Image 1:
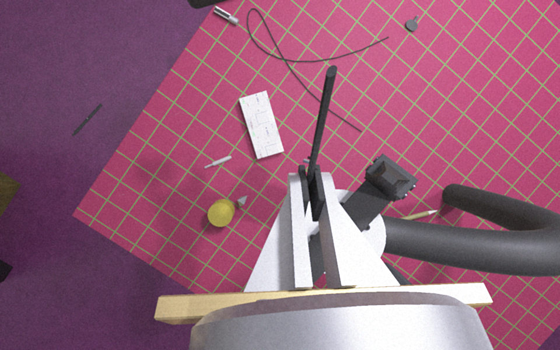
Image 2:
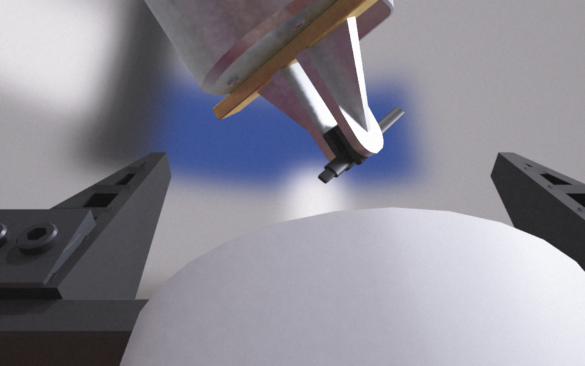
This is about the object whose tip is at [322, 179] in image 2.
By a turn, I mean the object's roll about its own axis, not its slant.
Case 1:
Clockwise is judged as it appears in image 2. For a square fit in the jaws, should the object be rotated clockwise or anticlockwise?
clockwise
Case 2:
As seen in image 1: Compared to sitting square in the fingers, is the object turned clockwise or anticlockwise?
clockwise
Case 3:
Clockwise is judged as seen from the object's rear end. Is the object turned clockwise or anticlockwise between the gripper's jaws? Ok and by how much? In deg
25° clockwise
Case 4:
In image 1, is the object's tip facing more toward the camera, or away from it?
away
